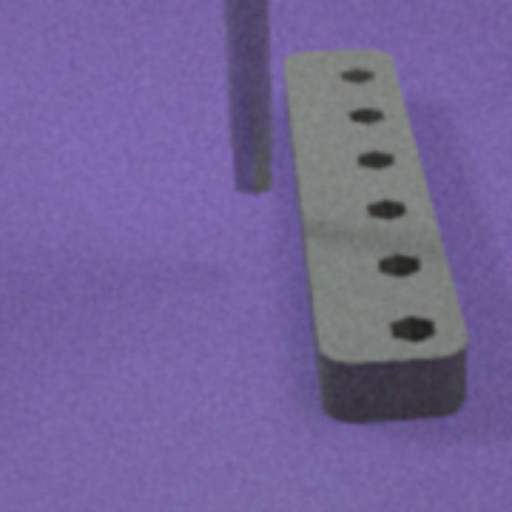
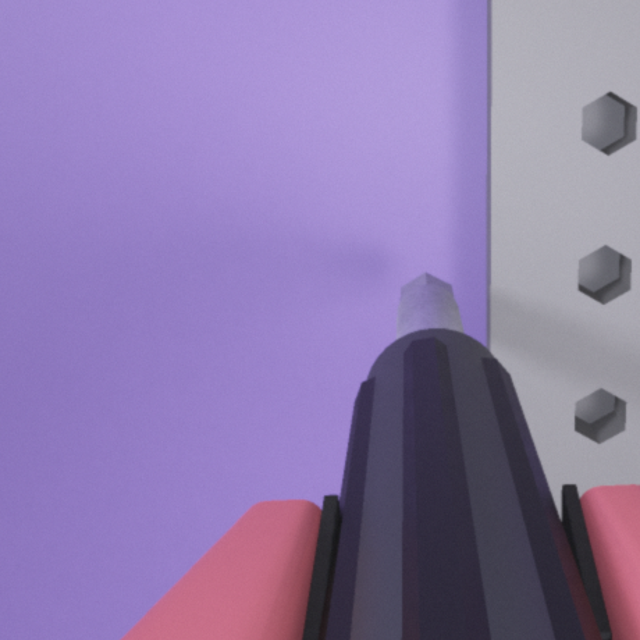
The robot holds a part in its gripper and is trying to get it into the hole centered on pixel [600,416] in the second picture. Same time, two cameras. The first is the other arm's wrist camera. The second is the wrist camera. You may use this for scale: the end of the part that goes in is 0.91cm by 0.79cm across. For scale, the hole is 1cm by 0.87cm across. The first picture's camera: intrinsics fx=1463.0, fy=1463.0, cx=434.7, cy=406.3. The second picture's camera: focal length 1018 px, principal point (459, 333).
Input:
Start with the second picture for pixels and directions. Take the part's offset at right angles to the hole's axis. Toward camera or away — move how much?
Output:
29 mm away from the camera.

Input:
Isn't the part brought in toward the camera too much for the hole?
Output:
Yes

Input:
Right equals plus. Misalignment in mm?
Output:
-21 mm
